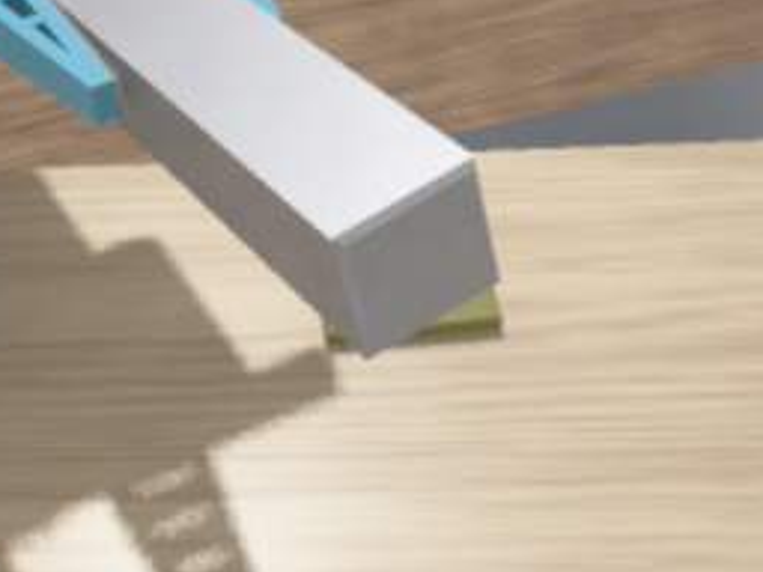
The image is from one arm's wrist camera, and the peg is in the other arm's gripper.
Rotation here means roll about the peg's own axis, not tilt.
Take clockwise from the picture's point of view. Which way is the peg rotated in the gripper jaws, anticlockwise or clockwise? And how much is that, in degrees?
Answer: Anticlockwise, 10°
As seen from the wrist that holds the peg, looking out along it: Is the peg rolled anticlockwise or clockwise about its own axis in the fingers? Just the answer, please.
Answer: Clockwise
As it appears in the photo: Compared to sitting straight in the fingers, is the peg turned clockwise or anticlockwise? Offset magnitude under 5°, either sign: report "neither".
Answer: Anticlockwise
